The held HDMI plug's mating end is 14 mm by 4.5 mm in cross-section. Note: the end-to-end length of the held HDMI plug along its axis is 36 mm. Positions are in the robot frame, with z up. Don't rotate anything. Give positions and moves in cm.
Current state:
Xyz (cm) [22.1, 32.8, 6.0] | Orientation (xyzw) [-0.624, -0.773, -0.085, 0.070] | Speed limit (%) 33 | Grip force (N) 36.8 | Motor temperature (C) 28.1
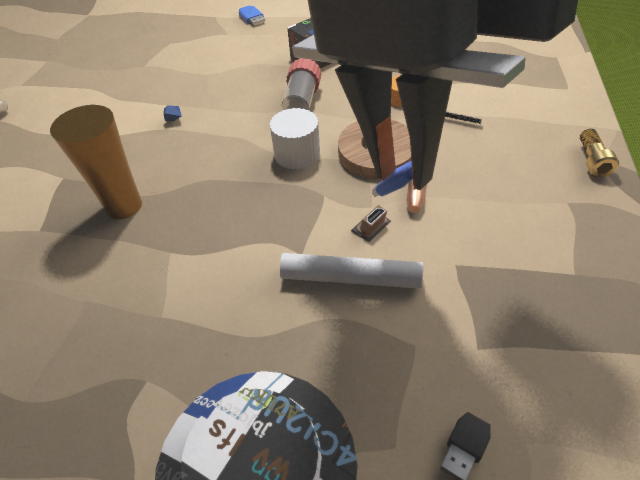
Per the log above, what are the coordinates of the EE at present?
[22.1, 32.8, 6.0]
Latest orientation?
[-0.624, -0.773, -0.085, 0.070]
